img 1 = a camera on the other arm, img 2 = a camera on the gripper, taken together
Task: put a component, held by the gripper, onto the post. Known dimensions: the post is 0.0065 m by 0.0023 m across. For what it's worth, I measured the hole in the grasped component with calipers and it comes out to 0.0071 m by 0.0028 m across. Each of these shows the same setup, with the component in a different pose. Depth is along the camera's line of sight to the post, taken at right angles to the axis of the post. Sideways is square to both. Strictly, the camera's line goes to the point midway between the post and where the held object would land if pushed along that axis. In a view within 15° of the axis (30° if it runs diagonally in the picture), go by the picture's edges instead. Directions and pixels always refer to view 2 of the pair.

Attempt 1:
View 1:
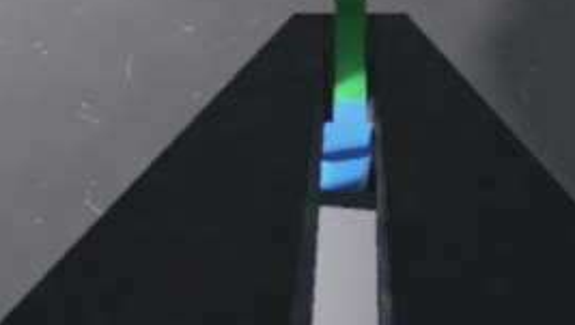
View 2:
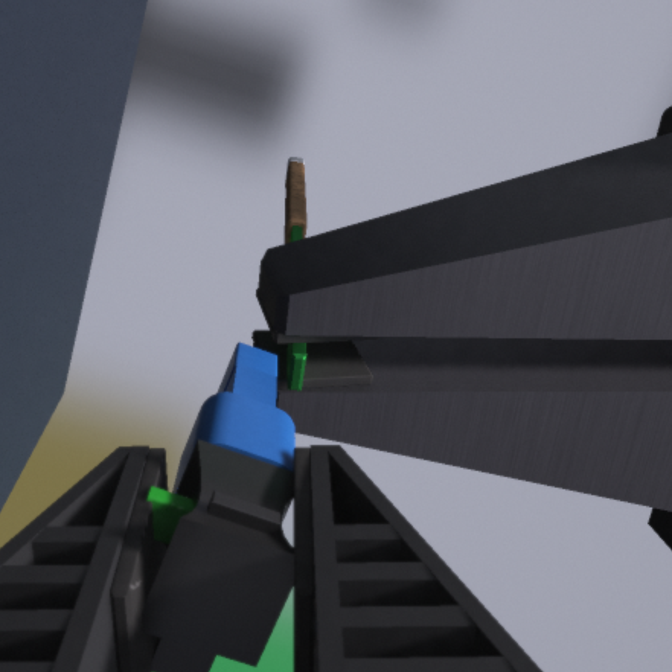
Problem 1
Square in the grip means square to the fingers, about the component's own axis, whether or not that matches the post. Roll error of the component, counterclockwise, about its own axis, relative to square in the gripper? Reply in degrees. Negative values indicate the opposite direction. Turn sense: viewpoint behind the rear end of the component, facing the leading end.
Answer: -21.4
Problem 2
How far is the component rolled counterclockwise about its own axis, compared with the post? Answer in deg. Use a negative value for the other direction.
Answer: -14.4

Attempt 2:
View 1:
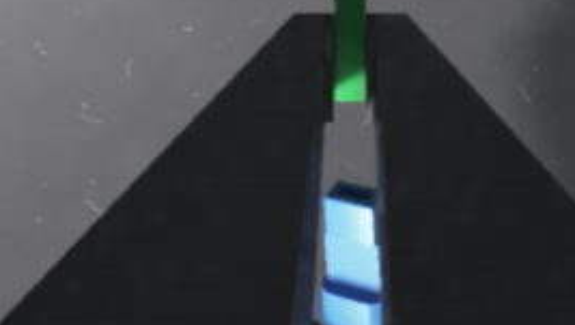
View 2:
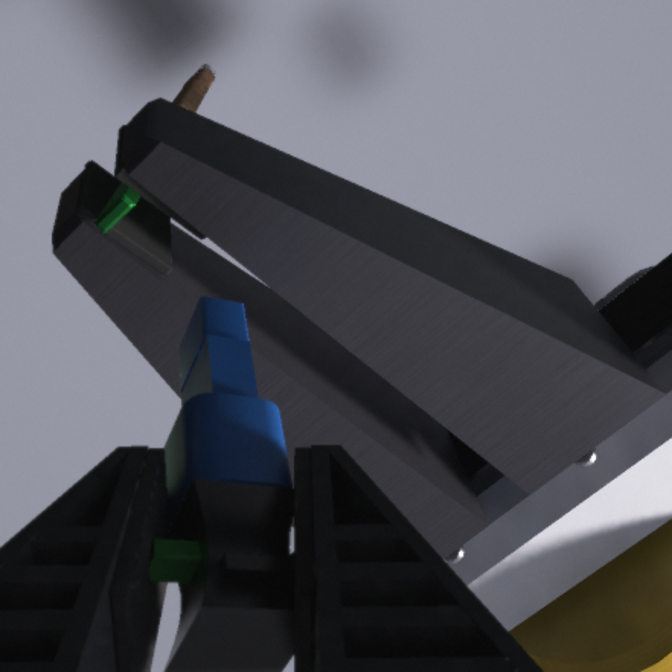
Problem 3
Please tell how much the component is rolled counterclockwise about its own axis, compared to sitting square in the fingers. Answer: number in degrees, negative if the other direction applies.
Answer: -21.5
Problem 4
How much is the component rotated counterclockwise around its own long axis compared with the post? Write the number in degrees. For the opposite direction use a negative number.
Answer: 25.9
